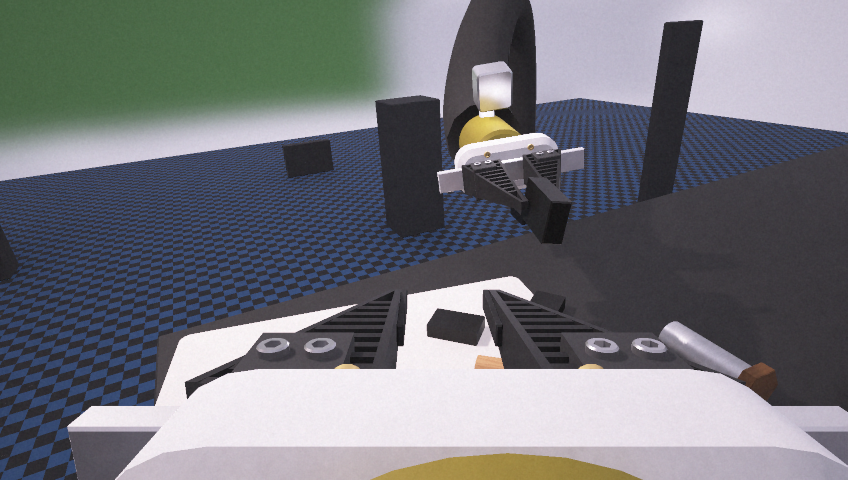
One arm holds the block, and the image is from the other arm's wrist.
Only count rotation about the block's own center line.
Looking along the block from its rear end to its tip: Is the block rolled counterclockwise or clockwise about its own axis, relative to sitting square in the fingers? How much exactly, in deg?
14° counterclockwise
